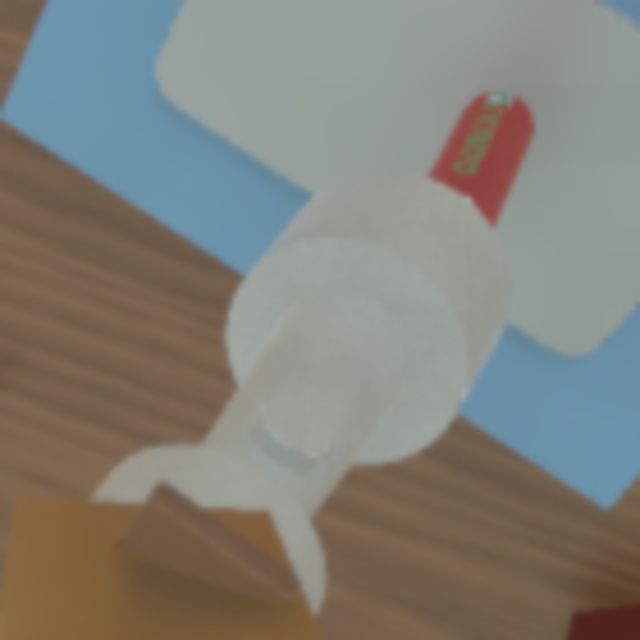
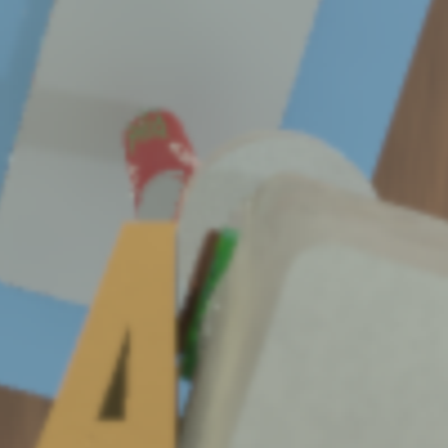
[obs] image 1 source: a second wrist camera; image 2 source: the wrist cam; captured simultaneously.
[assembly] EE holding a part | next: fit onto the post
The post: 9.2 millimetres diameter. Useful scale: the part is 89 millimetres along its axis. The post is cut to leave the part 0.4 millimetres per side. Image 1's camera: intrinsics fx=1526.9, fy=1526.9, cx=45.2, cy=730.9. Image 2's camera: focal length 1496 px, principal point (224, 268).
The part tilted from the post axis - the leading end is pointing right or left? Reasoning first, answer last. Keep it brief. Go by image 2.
Leading end at (273, 226)
50 mm back along its center line: (318, 318)
If it were straight, that would be at (360, 375)
The difference has a component of 42.9 px left
At about 13.39 px/mm, that's 42.9 / 13.39 = 3.2 mm
Its tail end leans asin(3.2 / 50) = 4° that way, so its leading end points right
So: right
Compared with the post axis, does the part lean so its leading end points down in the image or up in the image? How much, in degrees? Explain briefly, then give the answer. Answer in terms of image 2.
Leading end at (273, 226)
50 mm back along its center line: (318, 318)
If it were straight, that would be at (360, 375)
The difference has a component of 57.1 px up in the image
At about 12.94 px/mm, that's 57.1 / 12.94 = 4.4 mm
Its tail end leans asin(4.4 / 50) = 5° that way, so its leading end points down in the image
So: down, 5°
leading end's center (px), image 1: (393, 284)
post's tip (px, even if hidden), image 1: (400, 328)
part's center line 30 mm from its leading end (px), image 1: (267, 466)
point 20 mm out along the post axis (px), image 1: (351, 431)
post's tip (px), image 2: (178, 216)
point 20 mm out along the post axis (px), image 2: (191, 259)
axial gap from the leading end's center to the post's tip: 10.5 mm
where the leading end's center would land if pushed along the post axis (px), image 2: (261, 205)
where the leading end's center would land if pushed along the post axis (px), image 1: (417, 235)
